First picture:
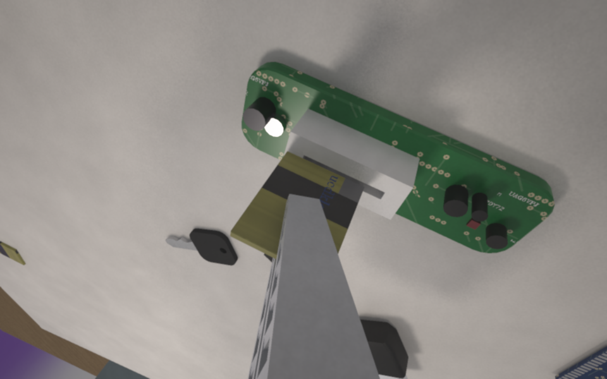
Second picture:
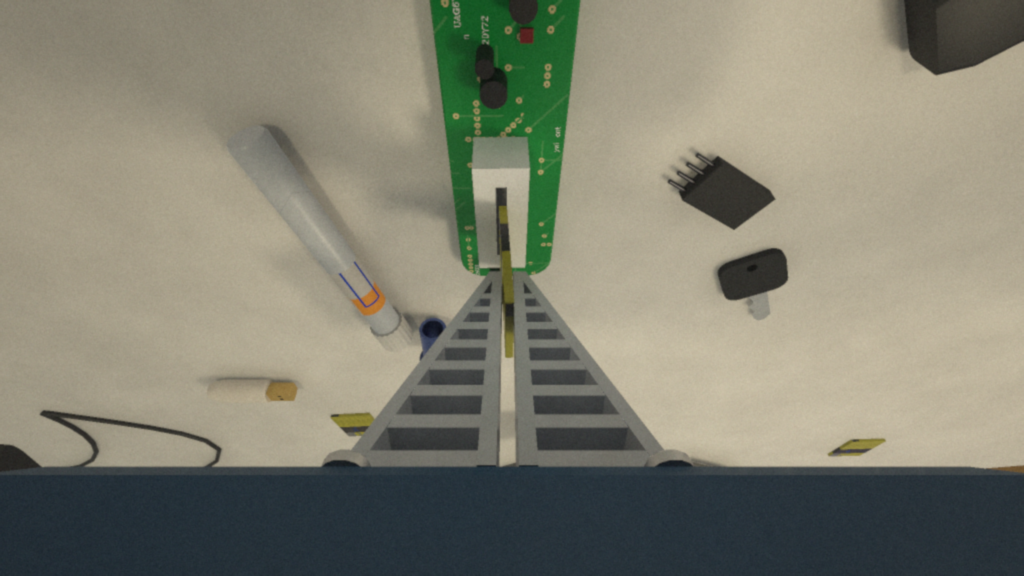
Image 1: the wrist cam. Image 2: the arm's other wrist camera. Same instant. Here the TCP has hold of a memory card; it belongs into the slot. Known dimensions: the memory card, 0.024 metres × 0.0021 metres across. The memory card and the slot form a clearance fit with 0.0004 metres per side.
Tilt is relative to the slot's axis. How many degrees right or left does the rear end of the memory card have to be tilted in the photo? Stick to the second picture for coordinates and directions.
2° left.

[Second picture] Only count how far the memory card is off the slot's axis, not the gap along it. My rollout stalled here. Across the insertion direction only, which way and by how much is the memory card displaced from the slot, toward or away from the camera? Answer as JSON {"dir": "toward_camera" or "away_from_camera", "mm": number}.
{"dir": "away_from_camera", "mm": 5}
